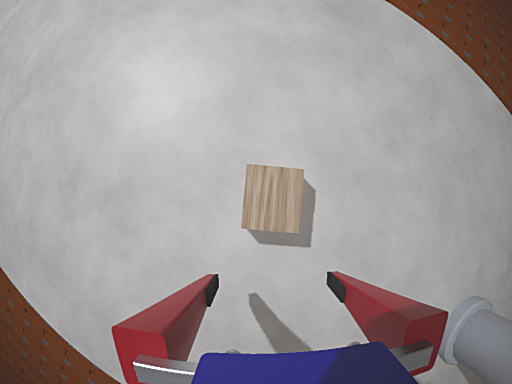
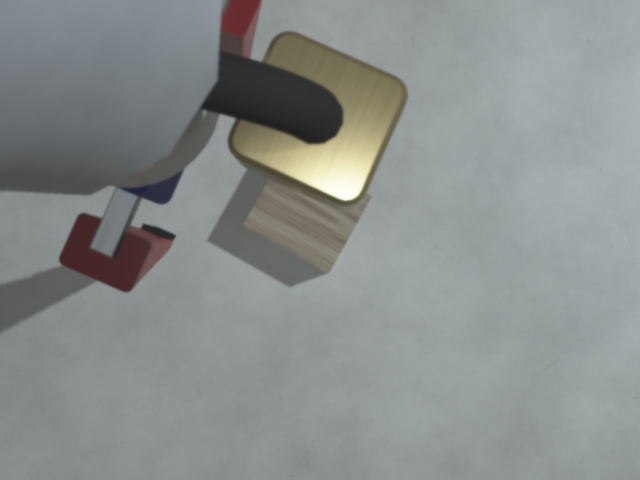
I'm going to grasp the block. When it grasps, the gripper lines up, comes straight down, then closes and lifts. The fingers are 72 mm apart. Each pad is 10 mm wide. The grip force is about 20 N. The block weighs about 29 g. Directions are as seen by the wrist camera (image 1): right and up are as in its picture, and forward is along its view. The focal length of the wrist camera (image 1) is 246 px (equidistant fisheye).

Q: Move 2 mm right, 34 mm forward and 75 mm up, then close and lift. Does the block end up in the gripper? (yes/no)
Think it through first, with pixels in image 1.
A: Open fingertips: (227, 170) and (319, 170)
Their height above the table: 13 mm
Way in: clear.
The fingers overlap it by 11 mm from their tips.
Width at the pads: 42 mm
Once gripped, the pads press on it head-on.
Weight: about 29 g
Center of mass: (271, 198), 22 mm horizontally from the middle of where it's gripped
The pads can hold that.
Answer: yes
